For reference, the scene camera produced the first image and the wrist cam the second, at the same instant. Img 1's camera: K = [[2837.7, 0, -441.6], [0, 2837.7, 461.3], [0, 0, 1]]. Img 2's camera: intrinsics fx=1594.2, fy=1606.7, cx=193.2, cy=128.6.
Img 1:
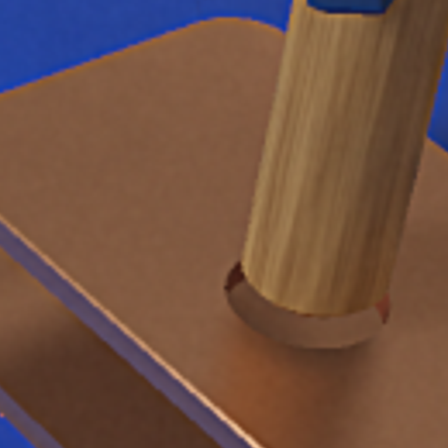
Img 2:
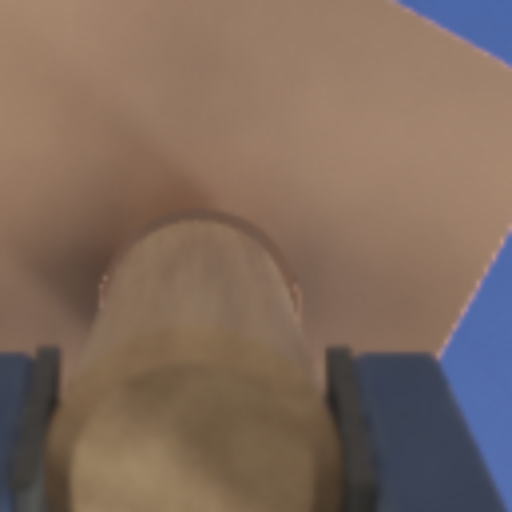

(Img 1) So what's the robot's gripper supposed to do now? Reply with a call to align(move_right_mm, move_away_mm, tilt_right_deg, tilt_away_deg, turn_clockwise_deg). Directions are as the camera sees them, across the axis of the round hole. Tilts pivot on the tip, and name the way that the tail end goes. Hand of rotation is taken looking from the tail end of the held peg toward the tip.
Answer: align(-0.4, -0.1, 0, 0, 0)
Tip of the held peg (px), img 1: (313, 281)
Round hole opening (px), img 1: (307, 295)
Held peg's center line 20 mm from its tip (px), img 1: (340, 159)
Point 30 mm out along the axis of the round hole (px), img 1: (346, 111)
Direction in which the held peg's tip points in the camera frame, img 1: [0.01, 0.74, 0.67]
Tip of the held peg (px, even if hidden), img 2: (197, 310)
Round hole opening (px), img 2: (199, 309)
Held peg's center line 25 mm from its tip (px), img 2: (196, 354)
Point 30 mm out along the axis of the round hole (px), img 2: (200, 363)
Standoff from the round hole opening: 2.5 mm
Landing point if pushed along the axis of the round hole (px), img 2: (197, 306)
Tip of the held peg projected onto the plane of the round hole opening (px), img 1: (310, 295)
